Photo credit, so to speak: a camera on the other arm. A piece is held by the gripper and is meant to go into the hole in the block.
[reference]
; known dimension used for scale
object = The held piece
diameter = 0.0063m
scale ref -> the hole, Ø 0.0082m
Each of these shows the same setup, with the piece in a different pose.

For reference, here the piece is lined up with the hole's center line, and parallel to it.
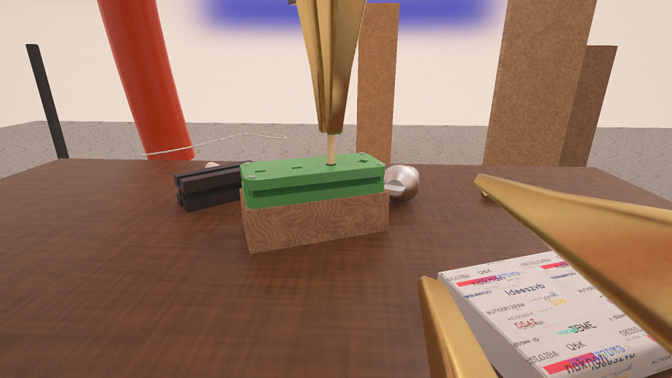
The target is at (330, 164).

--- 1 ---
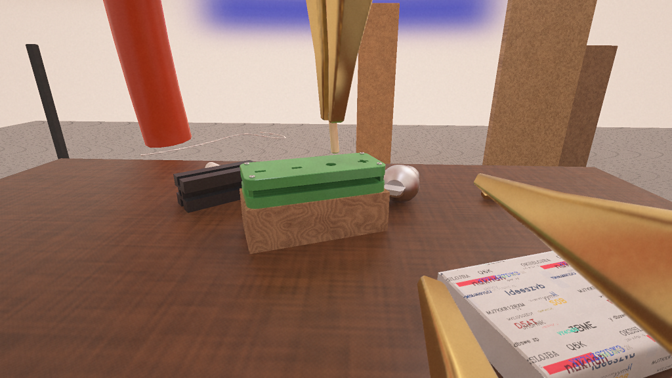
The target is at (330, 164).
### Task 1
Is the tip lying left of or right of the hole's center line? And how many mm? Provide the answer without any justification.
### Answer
Right, 3.4 mm

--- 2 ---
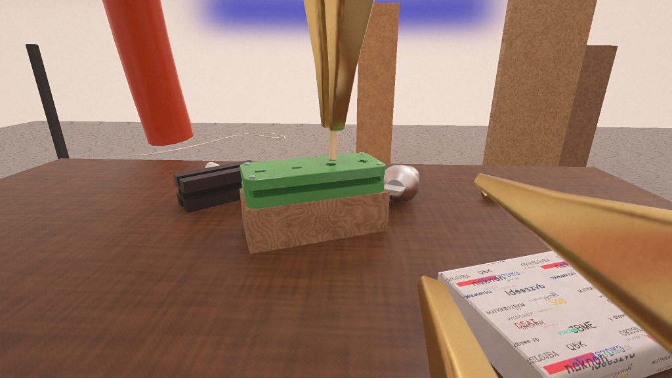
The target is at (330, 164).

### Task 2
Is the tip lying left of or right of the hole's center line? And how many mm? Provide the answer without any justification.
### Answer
Right, 1.2 mm

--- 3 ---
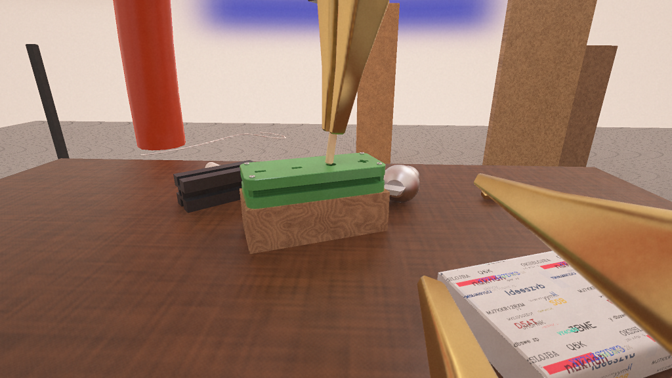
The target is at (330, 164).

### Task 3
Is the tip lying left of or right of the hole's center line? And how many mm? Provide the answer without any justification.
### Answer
Left, 1.5 mm

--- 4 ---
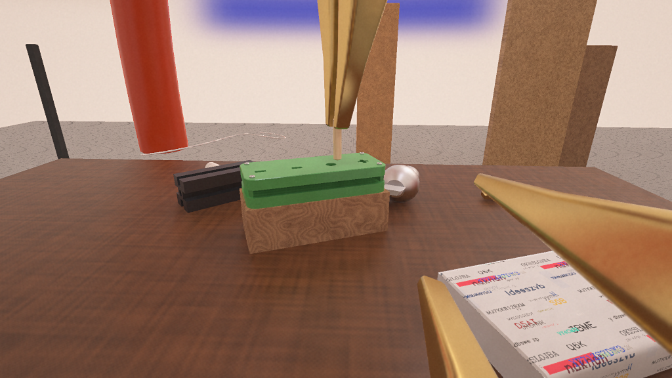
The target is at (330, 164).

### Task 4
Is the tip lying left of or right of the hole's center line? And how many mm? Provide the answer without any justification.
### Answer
Right, 4.9 mm

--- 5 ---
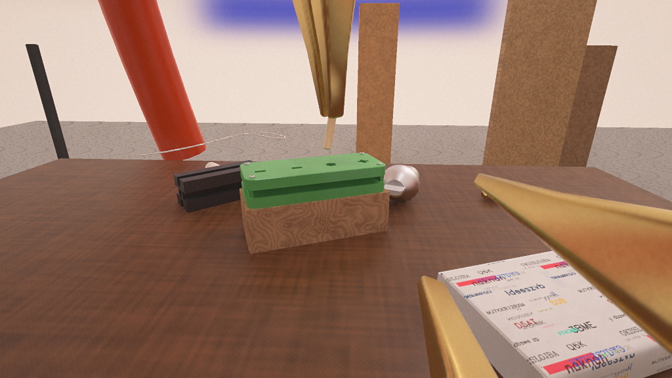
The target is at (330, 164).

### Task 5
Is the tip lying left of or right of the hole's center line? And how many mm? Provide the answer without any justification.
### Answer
Left, 3.0 mm

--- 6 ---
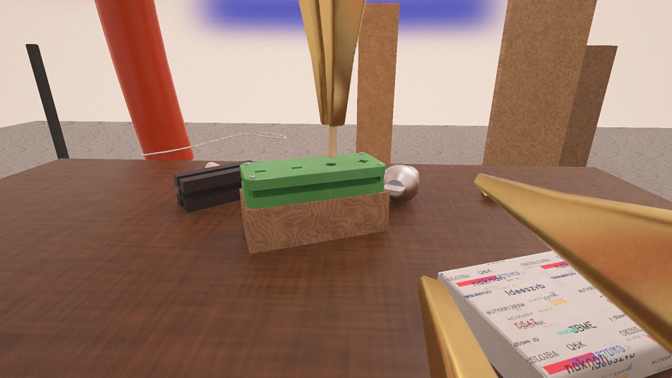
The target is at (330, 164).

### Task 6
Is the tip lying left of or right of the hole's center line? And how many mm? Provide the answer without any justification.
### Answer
Right, 1.0 mm

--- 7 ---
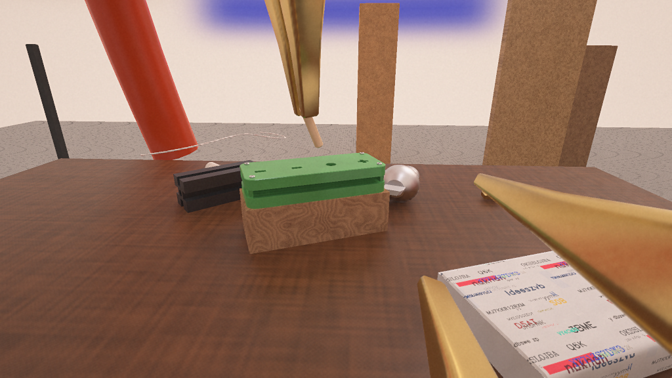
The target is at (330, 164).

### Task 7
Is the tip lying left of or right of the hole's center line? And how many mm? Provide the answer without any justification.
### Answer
Left, 8.4 mm
